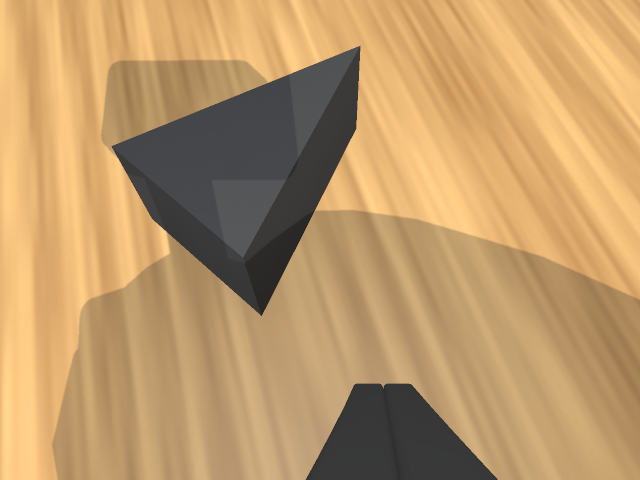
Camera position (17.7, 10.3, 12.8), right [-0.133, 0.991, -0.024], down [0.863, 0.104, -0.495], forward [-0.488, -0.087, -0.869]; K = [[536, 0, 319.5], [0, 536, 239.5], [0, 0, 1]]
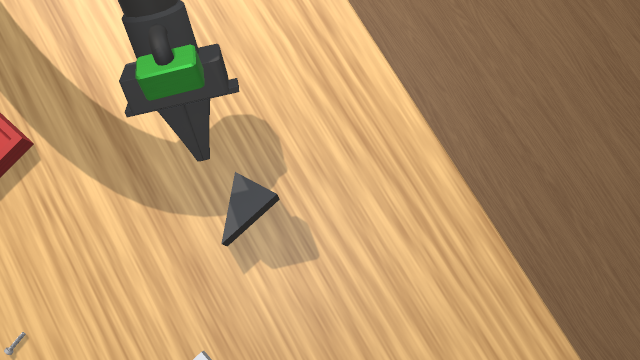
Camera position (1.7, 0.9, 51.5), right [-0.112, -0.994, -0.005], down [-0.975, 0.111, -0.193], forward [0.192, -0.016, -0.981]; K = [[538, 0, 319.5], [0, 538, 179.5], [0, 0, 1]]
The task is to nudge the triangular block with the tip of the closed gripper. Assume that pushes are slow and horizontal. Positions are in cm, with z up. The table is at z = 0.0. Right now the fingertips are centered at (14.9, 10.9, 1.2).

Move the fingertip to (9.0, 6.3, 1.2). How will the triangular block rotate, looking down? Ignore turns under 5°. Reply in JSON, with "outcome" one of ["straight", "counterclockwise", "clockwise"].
{"outcome": "clockwise"}
